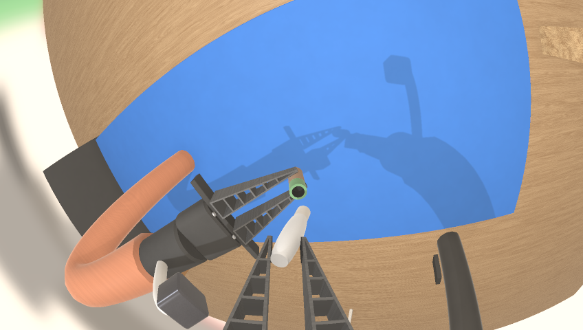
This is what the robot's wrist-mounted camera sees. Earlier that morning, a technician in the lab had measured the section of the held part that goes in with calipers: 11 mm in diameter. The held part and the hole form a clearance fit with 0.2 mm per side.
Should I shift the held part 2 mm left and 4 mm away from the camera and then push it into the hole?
Not yet. That move goes the wrong way. Tilt the held part's tail end 18.9° right and 4.9° away from the camera, pivoting on its leading end. Move the held part 2 mm left and 4 mm toward the camera. Then push it straight in.
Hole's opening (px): [298, 191]
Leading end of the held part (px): [303, 211]
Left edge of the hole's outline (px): [291, 193]
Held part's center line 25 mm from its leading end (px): [295, 229]
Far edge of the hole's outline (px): [299, 197]
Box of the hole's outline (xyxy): [291, 186, 304, 197]
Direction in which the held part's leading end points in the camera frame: [0.29, -0.31, 0.91]
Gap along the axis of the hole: 27 mm
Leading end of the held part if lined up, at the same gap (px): [300, 207]
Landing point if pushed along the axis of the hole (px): [300, 195]
